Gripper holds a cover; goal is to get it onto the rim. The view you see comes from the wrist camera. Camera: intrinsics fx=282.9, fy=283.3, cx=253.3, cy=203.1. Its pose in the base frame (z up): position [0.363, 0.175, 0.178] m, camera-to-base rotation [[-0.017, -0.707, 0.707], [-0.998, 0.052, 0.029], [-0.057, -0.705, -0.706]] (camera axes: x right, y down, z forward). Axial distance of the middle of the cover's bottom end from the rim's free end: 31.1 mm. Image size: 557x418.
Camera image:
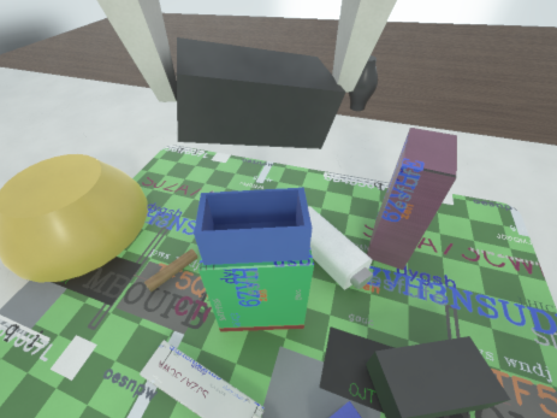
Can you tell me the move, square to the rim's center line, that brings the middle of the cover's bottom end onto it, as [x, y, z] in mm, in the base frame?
[-12.0, 0.4, 0.0]
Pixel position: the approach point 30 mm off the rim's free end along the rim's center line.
[246, 145]
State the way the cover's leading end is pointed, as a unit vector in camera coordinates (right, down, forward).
[-0.18, 0.68, 0.71]
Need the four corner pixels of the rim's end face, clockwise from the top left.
[200, 192], [303, 187], [312, 228], [193, 234]
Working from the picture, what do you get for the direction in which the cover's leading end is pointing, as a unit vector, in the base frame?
[0.03, 0.24, -0.97]
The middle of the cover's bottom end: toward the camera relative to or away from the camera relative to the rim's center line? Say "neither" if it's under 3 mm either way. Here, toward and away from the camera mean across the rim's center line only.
Away
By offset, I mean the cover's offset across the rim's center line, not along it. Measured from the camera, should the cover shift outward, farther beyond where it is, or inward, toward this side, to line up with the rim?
Inward
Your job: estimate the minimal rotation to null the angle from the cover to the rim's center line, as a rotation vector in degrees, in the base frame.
[-14, 1, 0]
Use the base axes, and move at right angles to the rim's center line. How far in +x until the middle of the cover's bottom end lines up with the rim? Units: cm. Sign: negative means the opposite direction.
-1.20
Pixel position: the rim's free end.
[252, 209]
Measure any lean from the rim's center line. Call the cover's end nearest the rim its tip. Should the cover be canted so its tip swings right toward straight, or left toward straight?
Right
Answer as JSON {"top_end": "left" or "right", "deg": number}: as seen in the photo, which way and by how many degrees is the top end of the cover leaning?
{"top_end": "right", "deg": 14}
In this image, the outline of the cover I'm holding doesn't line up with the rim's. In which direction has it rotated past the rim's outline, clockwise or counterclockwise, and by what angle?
Counterclockwise, 9°.
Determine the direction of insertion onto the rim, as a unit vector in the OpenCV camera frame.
[0.06, 0.71, 0.71]
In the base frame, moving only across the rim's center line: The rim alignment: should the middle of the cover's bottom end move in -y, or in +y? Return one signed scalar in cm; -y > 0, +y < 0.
-0.04
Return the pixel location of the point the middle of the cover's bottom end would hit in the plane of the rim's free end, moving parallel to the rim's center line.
[252, 189]
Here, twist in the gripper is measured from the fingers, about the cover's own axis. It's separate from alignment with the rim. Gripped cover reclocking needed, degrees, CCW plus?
-9°
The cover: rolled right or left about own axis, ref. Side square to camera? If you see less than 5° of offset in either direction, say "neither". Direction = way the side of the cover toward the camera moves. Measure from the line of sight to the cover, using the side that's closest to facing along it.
Right
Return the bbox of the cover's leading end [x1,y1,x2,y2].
[177, 99, 321, 149]
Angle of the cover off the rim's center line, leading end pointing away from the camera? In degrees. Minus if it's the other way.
2
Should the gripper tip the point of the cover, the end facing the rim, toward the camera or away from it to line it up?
Toward the camera
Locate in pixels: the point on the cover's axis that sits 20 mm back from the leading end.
[258, 66]
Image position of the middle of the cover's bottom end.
[247, 124]
